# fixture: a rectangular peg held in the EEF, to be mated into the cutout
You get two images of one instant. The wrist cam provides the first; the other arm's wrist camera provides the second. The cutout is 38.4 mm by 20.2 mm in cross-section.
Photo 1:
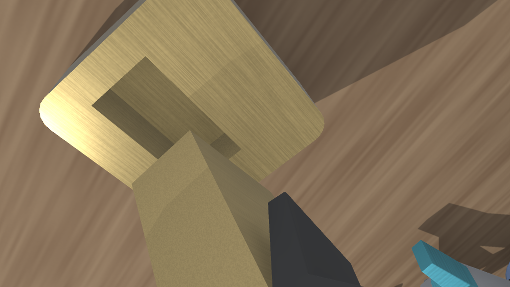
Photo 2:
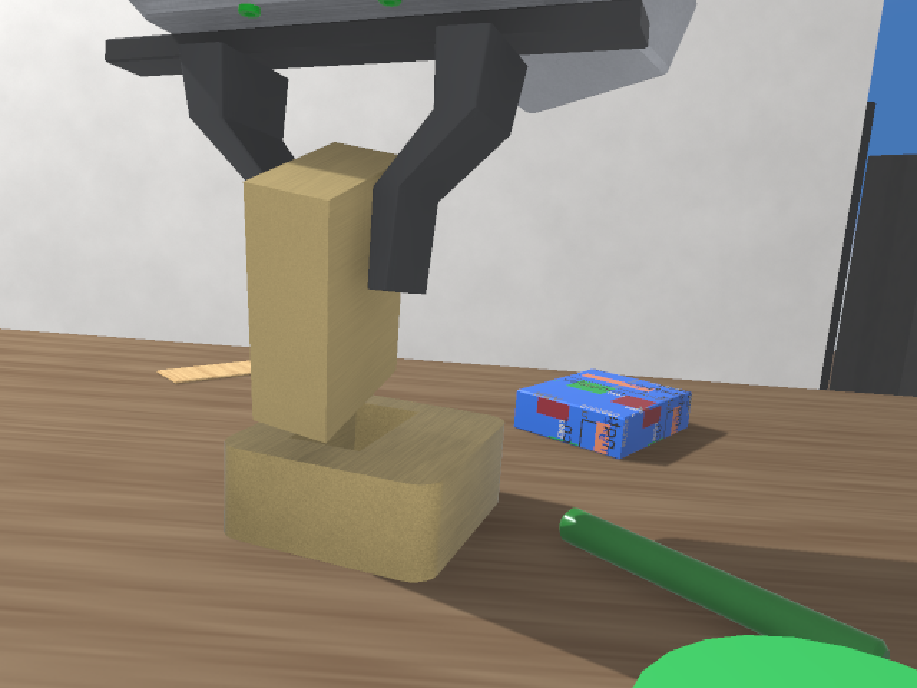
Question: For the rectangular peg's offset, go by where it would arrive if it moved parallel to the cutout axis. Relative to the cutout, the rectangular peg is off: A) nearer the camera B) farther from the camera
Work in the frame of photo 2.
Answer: A
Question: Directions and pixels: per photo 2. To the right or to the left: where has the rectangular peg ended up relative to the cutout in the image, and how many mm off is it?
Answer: To the left, 8 mm
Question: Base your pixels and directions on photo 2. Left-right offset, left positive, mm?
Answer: 8 mm
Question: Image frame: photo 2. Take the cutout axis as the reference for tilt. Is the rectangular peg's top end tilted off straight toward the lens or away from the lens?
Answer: Toward the lens, 16 degrees.
